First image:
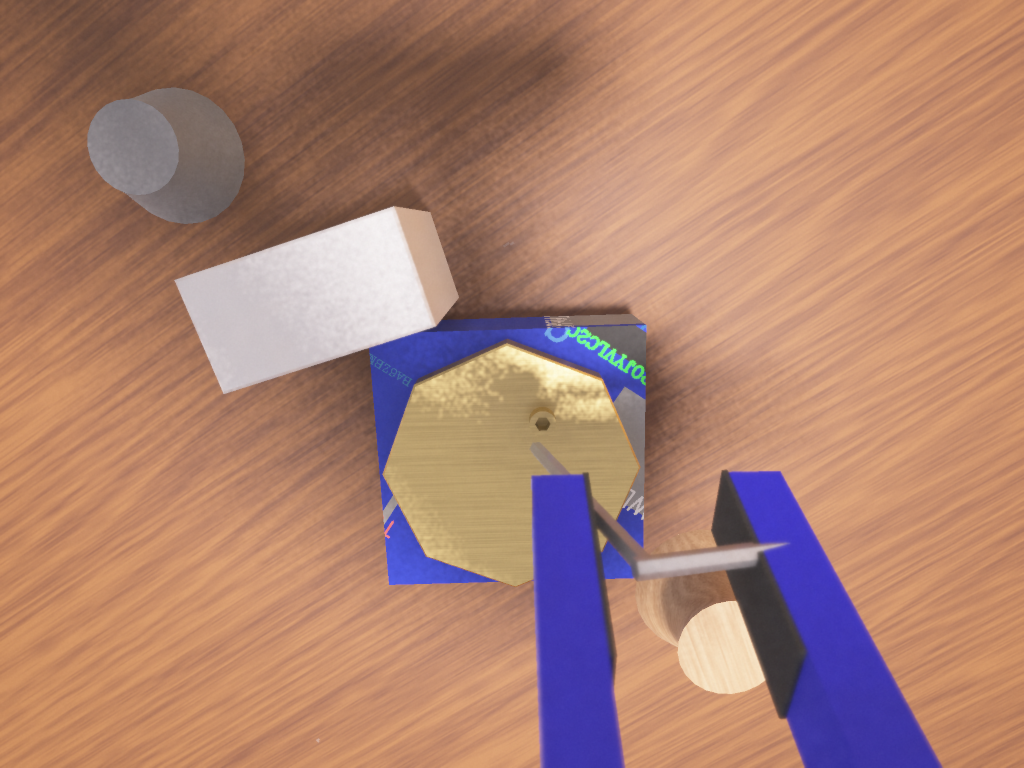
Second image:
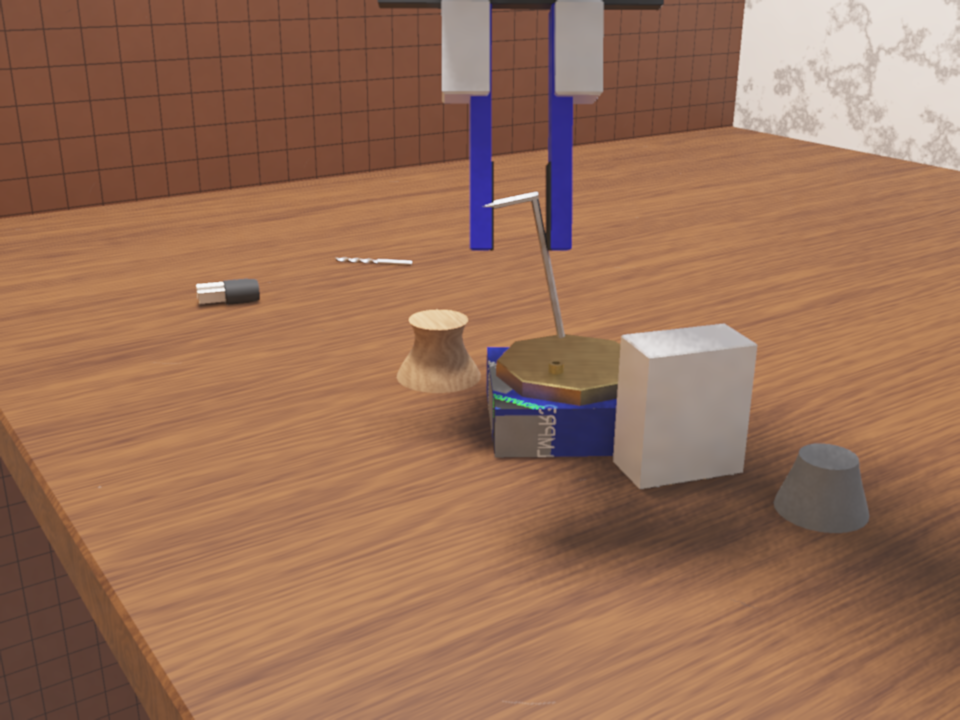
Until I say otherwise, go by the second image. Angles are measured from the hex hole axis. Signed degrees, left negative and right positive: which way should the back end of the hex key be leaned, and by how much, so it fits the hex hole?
+12°

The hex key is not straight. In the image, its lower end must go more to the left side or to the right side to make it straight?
left

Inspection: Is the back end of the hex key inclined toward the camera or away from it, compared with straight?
The back end is inclined 4° toward the camera.

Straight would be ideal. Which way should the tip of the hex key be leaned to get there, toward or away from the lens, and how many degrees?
Toward the lens, 4°

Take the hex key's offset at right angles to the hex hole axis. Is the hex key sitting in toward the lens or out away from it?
out

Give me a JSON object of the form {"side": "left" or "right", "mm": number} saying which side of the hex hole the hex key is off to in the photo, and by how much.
{"side": "right", "mm": 1.6}
